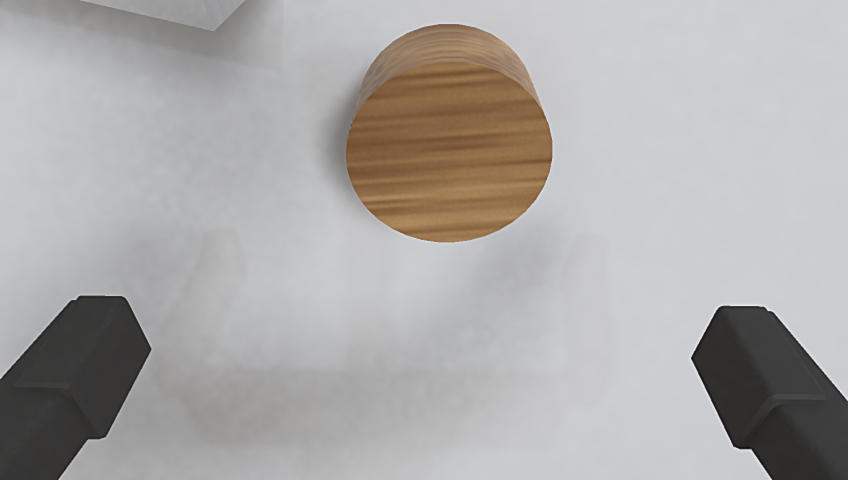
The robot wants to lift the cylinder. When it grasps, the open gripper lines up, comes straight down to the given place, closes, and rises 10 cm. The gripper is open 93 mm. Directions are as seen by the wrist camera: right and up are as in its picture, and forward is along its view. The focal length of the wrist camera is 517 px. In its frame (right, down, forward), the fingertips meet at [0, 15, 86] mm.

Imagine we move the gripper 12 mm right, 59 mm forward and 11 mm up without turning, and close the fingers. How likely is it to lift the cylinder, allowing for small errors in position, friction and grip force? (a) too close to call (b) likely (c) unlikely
c

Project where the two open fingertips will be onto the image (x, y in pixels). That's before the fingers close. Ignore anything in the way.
[299, 249] and [631, 254]

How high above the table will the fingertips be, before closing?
6 mm

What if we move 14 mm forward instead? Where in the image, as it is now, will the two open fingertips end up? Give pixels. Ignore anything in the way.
[180, 312] and [663, 319]
